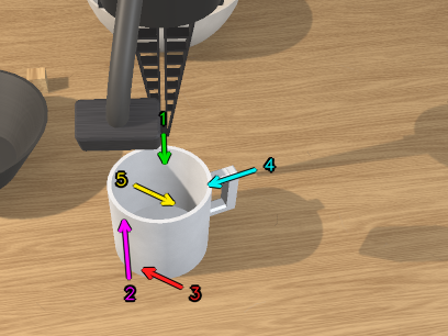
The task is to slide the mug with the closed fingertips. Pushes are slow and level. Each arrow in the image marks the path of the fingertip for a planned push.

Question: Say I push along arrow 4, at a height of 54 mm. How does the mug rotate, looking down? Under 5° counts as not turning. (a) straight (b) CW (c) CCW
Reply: a

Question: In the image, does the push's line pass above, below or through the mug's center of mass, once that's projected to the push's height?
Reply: Through it

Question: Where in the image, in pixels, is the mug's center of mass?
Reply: (166, 215)

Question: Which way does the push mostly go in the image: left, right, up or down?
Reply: left
